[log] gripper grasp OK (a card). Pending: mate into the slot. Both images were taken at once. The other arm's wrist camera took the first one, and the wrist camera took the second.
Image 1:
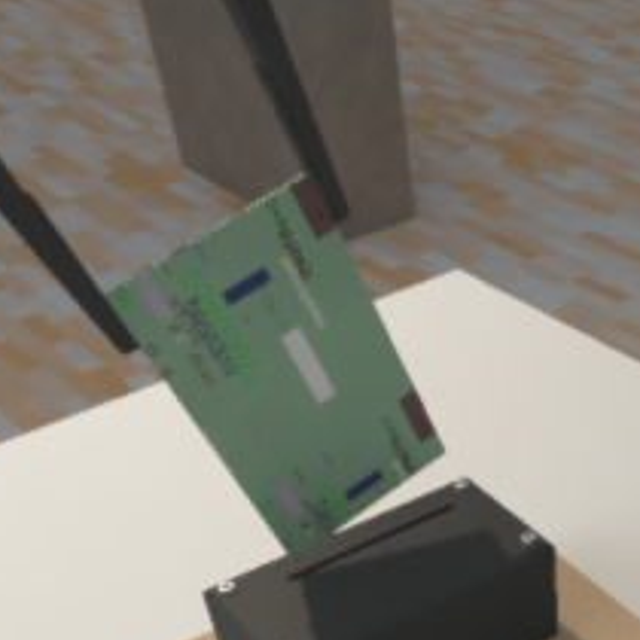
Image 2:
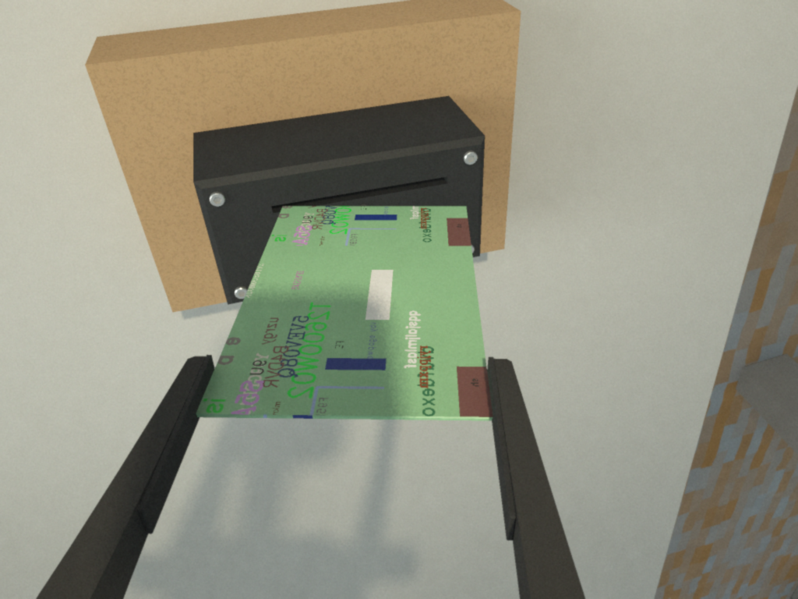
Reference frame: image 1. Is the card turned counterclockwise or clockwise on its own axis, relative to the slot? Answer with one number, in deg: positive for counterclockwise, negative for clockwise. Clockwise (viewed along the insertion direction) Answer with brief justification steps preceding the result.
Across its tip, its midline runs from [296, 558] to [442, 454]
Matched to the slot, that would run from [298, 560] to [440, 453]
So it's rolled about 2° clockwise
So: -2
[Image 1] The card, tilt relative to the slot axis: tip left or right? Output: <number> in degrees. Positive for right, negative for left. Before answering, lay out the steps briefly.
Tip at [371, 505]
50 mm back along its center line: [286, 362]
If it were straight, that would be at [342, 343]
The difference has a component of 58.6 px left
At about 4.12 px/mm, that's 58.6 / 4.12 = 14.2 mm
Its back end leans asin(14.2 / 50) = 16° that way, so its tip points right
So: 16
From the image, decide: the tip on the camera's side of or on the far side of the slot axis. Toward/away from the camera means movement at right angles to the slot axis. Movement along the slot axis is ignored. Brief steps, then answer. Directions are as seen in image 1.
Image 1: tip at [371, 505], slot at [375, 540]
Image 2: tip at [374, 207], slot at [362, 194]
Let g be the gap along the axis, d the offset away from image 1's camera, and s the offset to the right in image 1
s ≈ 0.7 mm
In image 1 it looks 9.9 mm out along the axis: 0.8 g + 0.61 d = 9.9
In image 2 it looks 4.8 mm out along the axis: 0.5 g - 0.64 d + 0.58 s = 4.8
Solving: g = 11.0 mm, d = 1.8 mm
So: far side
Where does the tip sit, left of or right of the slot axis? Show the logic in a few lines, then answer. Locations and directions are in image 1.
Tip at [371, 505], slot at [375, 540]
Gap along the axis ≈ 11.1 mm
Pushed straight in, it lands at [376, 536]
Its miss has a component of 2.3 px right
Scale that way ≈ 3.52 px/mm
Offset = 2.3 / 3.52 = 0.7 mm
So: right
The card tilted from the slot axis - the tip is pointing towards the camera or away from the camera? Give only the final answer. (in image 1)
away
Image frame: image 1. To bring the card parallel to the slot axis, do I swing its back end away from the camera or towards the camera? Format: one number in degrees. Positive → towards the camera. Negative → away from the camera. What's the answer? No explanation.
-3
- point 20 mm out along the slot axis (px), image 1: [364, 483]
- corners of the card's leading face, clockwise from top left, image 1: [296, 557], [441, 454], [443, 455], [297, 559]
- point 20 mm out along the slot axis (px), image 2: [376, 227]
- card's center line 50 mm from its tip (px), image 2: [359, 304]
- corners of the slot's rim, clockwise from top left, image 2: [271, 206], [447, 176], [447, 183], [272, 213]
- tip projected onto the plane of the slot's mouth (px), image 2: [366, 189]
